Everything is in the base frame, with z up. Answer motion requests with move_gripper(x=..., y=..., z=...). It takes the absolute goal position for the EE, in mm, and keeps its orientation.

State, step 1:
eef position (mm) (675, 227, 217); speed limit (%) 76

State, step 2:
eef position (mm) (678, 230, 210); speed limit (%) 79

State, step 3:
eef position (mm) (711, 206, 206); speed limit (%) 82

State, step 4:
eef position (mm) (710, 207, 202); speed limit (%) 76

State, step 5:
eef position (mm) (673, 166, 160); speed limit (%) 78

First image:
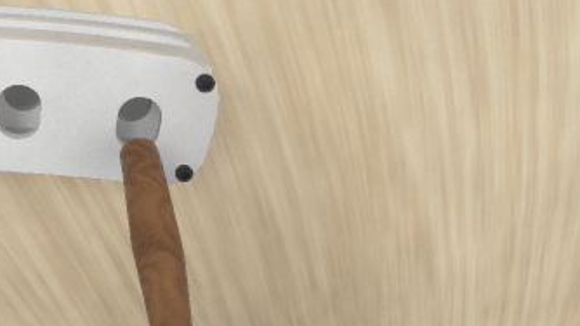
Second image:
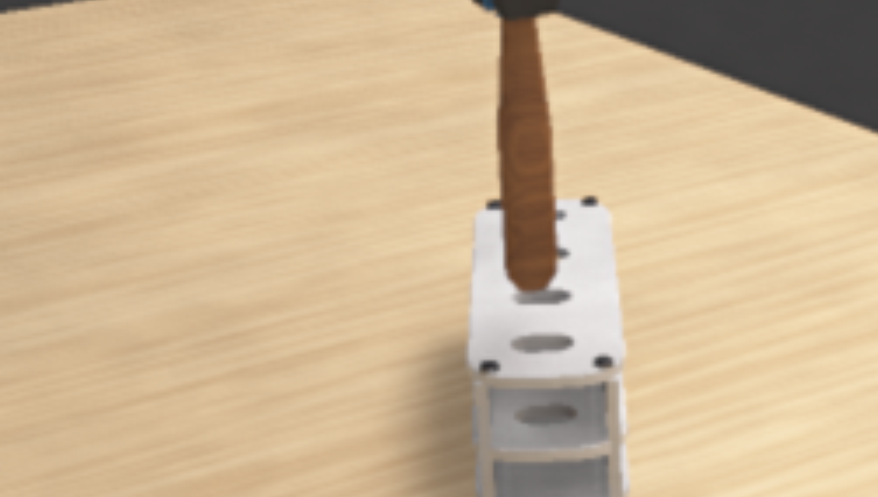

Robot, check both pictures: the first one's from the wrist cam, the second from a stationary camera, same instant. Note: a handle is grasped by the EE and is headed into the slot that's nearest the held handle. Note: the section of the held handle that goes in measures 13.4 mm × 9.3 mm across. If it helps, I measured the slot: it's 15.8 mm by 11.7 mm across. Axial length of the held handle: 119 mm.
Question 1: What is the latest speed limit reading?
78%
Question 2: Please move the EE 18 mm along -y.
move_gripper(x=673, y=148, z=160)
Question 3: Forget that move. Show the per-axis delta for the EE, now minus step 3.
(-38, -40, -46)
